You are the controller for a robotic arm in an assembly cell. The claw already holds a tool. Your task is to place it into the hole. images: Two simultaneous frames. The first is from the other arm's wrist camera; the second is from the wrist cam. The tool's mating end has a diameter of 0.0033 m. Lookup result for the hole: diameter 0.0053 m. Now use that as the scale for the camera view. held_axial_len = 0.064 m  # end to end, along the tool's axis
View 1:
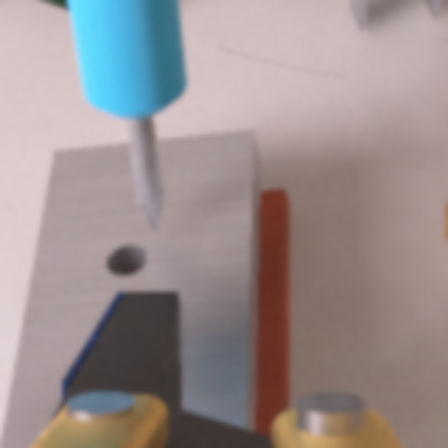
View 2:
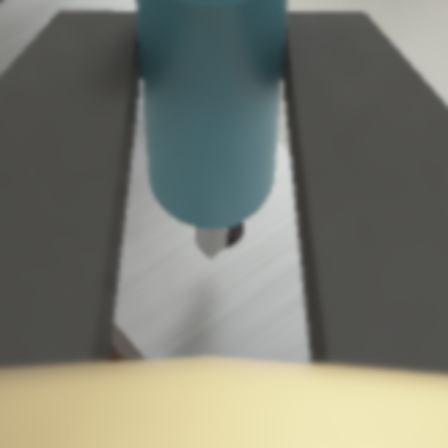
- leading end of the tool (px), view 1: (155, 231)
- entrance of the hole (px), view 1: (127, 260)
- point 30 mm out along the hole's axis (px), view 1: (62, 72)
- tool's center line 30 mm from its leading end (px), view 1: (126, 19)
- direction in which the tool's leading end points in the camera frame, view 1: [0.03, 0.77, 0.63]
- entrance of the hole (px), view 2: (220, 228)
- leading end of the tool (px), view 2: (211, 258)
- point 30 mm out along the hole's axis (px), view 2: (222, 53)
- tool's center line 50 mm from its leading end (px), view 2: (211, 16)
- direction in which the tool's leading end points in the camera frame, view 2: [0.02, 0.48, 0.88]
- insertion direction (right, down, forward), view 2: [0.01, 0.62, 0.79]
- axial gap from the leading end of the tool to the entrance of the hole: 1.5 mm
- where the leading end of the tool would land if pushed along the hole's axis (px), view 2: (211, 265)
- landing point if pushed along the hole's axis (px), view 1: (157, 239)
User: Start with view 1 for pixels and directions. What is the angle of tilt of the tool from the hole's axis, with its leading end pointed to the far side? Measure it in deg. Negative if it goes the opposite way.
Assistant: -5
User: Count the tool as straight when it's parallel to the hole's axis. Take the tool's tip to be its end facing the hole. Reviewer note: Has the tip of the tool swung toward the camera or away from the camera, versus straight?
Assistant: The tip has swung 5° toward the camera.
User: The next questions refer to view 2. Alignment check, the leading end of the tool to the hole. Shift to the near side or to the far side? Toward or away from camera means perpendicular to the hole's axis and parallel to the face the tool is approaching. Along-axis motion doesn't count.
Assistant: far side
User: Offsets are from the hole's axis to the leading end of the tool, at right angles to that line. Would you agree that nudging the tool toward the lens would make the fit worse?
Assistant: Yes
